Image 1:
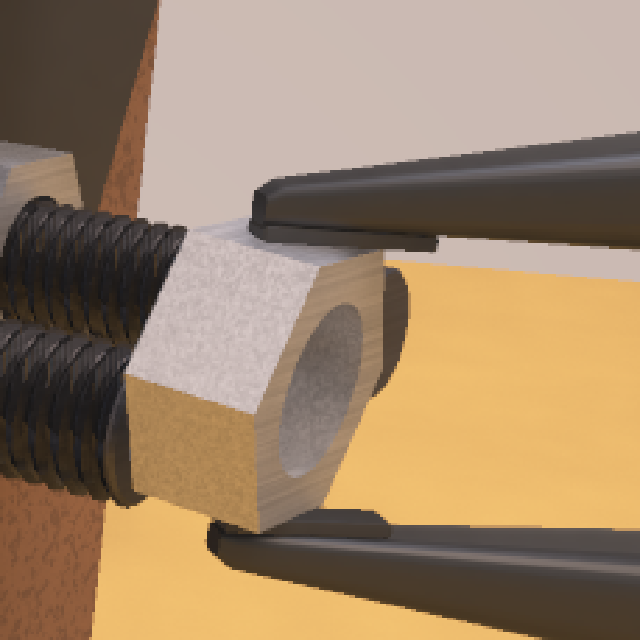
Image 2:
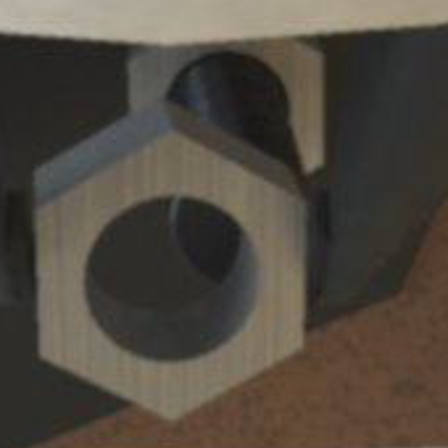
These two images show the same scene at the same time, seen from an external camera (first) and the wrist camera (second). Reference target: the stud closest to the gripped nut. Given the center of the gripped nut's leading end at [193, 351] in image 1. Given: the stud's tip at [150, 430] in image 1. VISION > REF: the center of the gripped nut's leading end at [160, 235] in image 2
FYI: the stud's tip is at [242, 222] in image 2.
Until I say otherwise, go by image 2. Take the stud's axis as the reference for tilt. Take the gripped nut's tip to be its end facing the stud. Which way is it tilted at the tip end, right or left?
left
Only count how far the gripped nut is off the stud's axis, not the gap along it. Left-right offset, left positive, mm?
8.7 mm
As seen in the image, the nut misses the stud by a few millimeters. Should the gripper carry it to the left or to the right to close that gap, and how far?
To the right, 8.7 mm
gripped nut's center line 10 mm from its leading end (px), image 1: [286, 380]
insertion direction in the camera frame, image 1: [-0.82, -0.25, 0.51]
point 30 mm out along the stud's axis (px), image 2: [258, 329]
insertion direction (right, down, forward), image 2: [0.00, -0.34, 0.94]
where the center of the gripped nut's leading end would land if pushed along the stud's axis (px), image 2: [160, 224]
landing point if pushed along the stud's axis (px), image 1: [160, 344]
